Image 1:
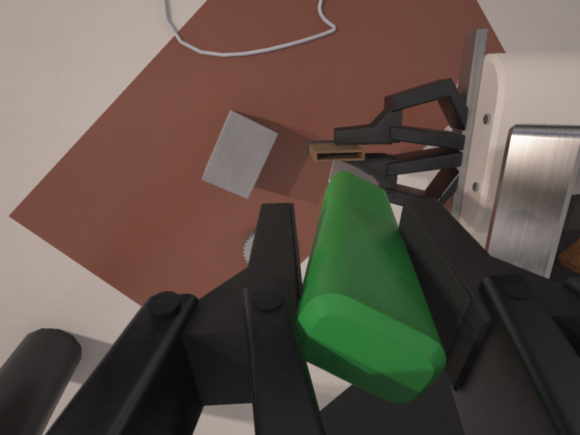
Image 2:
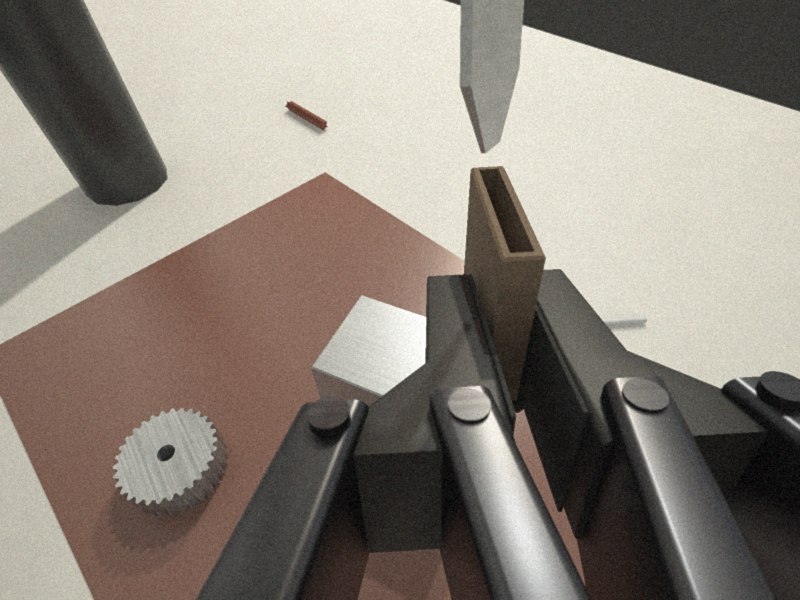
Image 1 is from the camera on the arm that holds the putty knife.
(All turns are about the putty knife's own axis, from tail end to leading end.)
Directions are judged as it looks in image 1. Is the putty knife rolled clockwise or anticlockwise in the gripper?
Clockwise

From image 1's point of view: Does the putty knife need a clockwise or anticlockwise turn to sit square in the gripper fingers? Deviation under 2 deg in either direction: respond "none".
Anticlockwise
